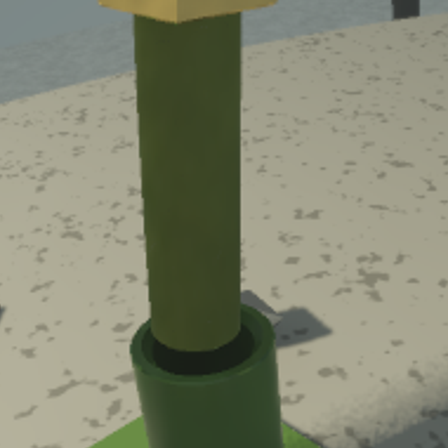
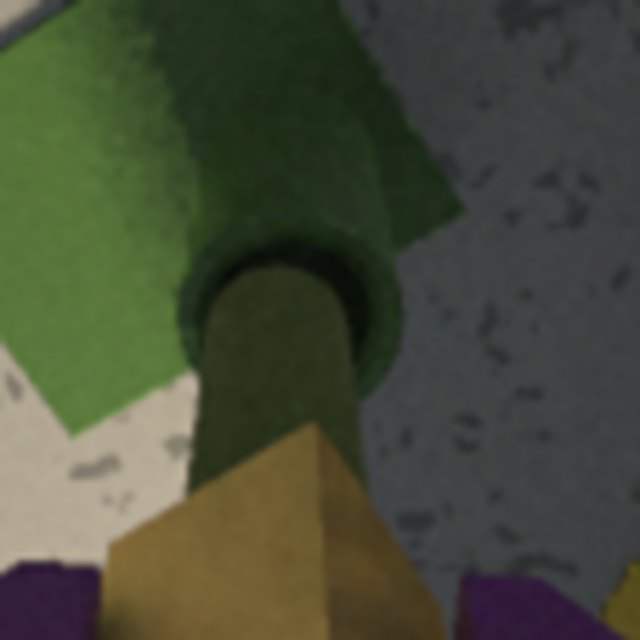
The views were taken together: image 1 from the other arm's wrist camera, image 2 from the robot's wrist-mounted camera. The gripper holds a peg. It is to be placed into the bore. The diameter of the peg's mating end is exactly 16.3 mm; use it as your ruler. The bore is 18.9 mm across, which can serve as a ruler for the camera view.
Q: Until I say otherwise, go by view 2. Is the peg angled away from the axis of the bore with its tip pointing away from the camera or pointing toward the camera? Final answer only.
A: away
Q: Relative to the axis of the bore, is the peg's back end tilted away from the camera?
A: no
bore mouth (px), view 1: (201, 338)
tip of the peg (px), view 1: (196, 330)
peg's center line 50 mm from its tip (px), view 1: (188, 62)
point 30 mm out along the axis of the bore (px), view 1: (182, 187)
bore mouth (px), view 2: (290, 322)
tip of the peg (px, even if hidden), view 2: (276, 331)
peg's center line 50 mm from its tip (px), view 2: (277, 522)
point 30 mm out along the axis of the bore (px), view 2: (290, 443)
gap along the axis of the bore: 0.07 cm
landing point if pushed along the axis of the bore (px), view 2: (277, 328)
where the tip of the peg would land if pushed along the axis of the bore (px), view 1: (196, 334)
